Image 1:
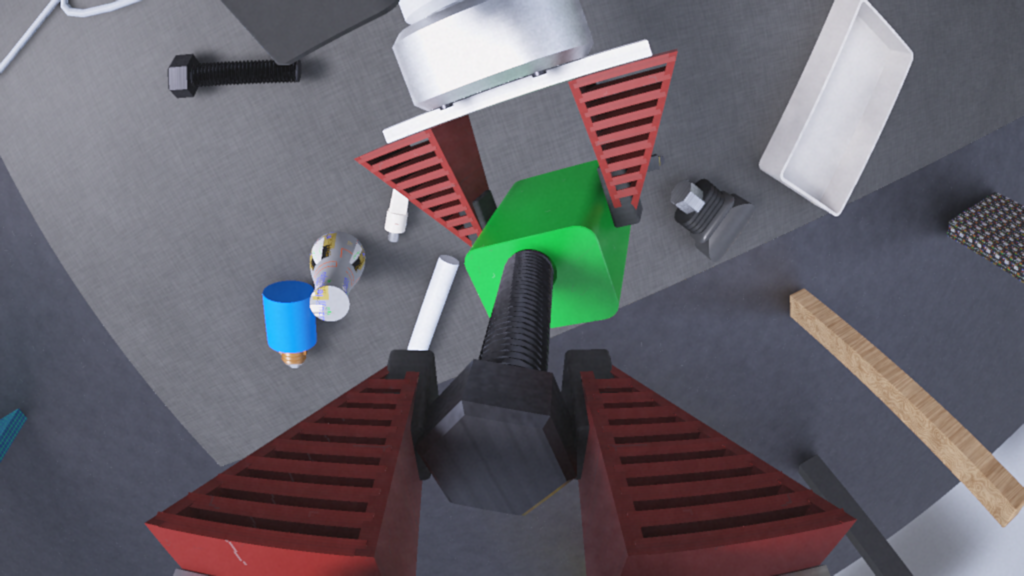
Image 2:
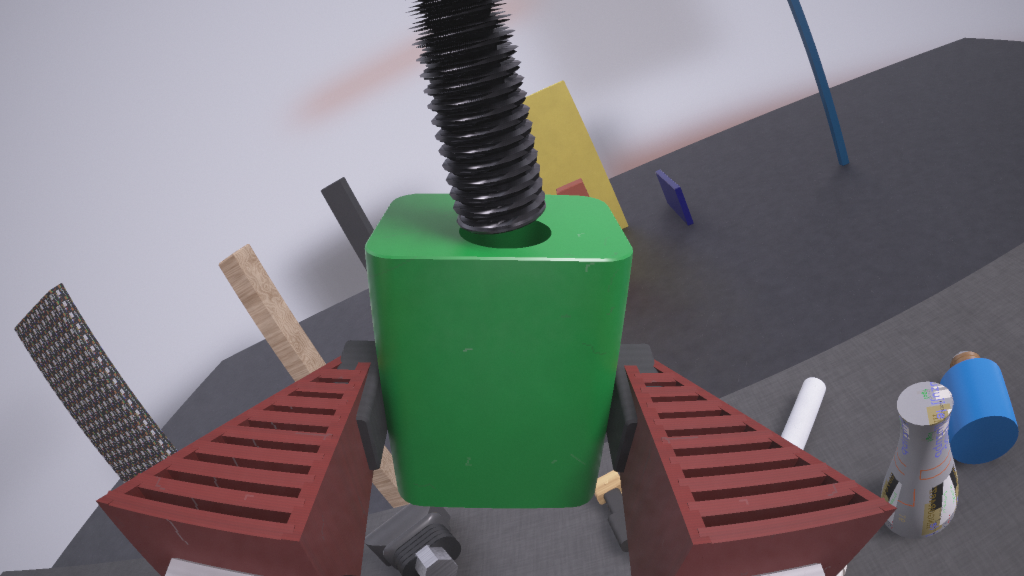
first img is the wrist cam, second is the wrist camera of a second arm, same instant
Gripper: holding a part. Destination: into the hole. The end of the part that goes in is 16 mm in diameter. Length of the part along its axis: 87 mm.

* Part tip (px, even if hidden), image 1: (528, 272)
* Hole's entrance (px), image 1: (531, 271)
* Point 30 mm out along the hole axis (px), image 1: (507, 328)
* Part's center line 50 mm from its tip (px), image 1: (514, 357)
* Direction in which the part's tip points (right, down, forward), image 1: [0.09, -0.41, 0.91]
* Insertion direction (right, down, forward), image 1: [0.25, -0.54, 0.80]
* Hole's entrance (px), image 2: (505, 230)
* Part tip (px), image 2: (502, 214)
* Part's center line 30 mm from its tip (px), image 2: (464, 41)
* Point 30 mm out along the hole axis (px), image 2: (508, 59)
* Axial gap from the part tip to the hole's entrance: 0.0037 m
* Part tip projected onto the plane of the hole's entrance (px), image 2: (501, 234)
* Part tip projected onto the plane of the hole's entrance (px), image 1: (531, 266)

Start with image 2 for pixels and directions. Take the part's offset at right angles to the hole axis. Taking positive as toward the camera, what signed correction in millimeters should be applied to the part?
-1.9 mm

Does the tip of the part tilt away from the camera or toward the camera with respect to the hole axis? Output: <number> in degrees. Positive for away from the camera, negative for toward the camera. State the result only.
5.7

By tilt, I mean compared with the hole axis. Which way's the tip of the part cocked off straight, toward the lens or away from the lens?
Away

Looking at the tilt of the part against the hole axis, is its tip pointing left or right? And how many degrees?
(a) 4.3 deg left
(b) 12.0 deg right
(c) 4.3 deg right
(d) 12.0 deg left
b
